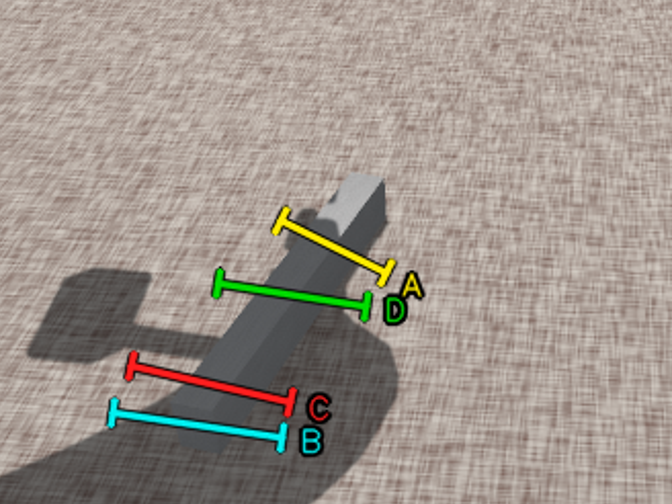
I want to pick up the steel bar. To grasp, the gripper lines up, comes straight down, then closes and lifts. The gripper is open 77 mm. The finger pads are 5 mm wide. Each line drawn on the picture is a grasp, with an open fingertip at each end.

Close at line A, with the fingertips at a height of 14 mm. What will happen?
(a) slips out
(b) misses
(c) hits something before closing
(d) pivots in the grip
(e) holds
d
